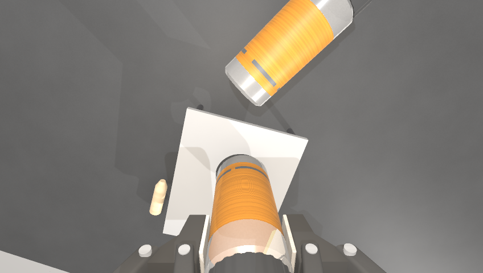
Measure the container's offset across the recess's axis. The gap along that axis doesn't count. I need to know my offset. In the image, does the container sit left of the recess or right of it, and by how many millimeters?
Right of it, 1.5 mm

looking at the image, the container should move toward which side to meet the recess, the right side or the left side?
the left side

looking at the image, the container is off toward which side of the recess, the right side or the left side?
the right side

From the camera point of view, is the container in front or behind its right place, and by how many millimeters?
In front, 4.1 mm

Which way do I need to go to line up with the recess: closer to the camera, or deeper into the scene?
Deeper into the scene.

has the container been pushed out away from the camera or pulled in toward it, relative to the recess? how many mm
pulled in toward the camera, 4.1 mm
